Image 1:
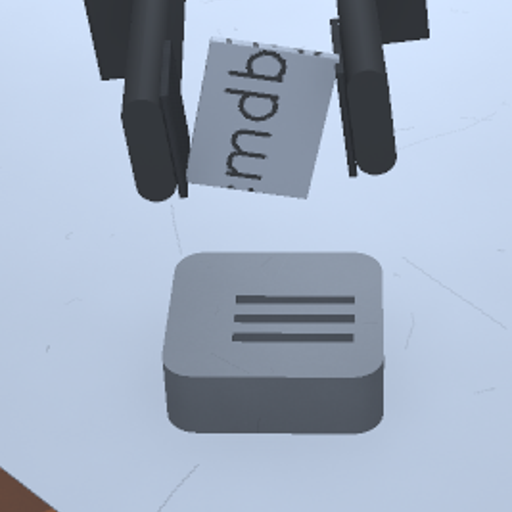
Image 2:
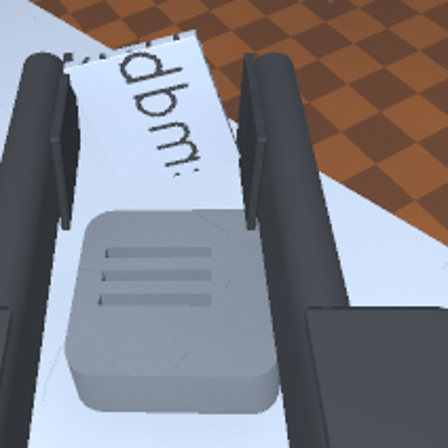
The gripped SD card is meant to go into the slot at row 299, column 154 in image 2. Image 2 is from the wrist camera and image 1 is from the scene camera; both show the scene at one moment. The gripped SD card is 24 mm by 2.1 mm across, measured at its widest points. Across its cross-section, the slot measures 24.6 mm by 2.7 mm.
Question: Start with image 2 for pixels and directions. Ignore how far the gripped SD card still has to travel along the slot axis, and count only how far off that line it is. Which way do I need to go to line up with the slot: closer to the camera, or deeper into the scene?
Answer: Closer to the camera.
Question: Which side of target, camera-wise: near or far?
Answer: Far.
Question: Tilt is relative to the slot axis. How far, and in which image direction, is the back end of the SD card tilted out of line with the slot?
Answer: 12° to the left
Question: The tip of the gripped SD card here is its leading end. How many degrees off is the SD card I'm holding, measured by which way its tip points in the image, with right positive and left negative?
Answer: 12°
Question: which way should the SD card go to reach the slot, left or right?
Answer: left
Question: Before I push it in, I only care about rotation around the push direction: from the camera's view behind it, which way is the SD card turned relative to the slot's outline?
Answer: Counterclockwise
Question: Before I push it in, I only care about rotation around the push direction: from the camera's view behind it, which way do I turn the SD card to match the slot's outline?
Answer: Clockwise
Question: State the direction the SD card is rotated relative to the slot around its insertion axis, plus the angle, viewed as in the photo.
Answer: counterclockwise, 4°
